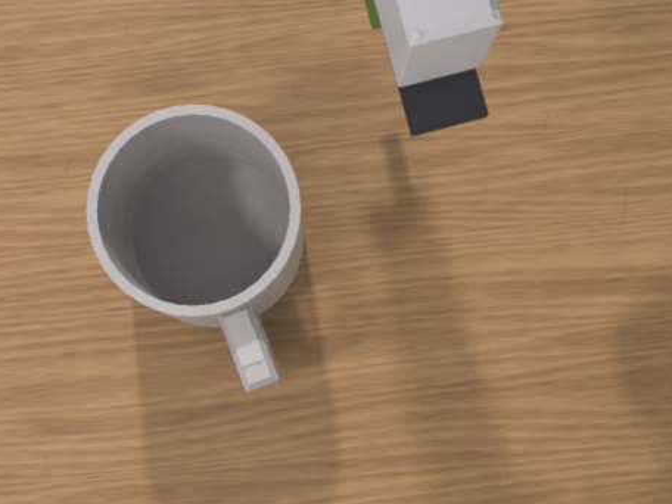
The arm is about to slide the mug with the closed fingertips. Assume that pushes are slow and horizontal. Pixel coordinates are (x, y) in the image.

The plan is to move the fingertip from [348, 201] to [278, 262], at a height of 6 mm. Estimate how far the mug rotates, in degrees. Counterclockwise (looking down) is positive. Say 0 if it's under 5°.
-9
